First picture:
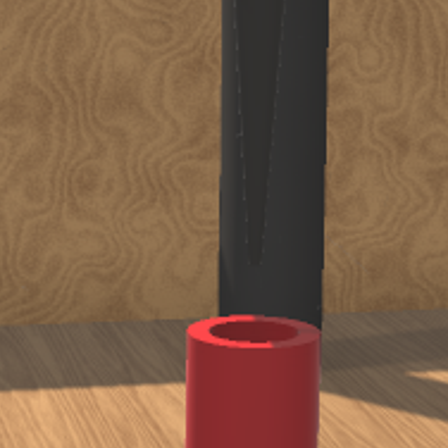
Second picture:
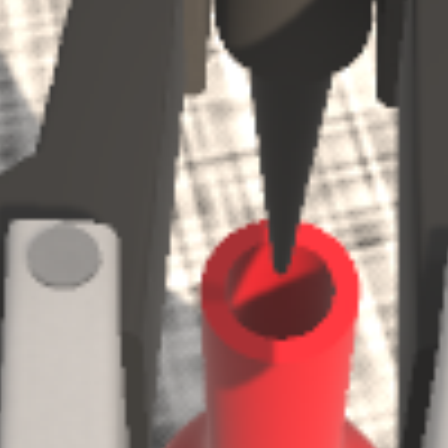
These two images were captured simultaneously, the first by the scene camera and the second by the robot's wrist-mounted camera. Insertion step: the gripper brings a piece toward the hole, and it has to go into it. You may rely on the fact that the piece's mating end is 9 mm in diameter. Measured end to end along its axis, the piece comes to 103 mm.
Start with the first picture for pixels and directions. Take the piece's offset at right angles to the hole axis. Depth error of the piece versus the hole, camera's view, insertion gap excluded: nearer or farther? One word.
farther

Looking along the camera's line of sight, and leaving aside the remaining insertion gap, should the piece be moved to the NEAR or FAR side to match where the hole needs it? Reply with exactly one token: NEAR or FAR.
NEAR

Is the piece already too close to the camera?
No
